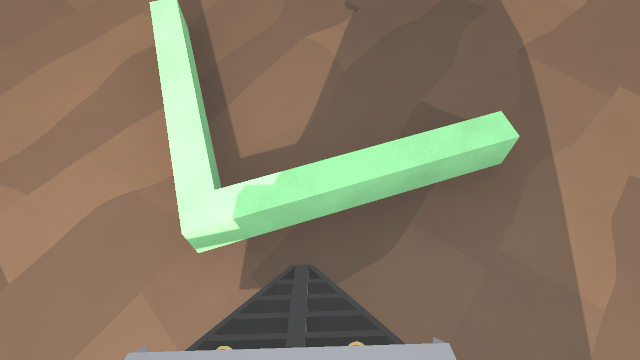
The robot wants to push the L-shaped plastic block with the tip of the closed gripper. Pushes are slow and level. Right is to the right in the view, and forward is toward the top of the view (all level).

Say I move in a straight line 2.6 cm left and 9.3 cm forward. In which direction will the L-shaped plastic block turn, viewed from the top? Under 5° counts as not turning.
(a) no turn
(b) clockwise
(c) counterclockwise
a

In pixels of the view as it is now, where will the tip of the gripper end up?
[258, 106]

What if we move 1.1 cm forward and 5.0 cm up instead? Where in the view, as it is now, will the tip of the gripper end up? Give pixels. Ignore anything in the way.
[293, 197]

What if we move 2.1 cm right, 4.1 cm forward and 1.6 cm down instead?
[347, 205]

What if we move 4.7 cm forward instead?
[304, 178]

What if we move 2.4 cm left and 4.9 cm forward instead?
[255, 176]
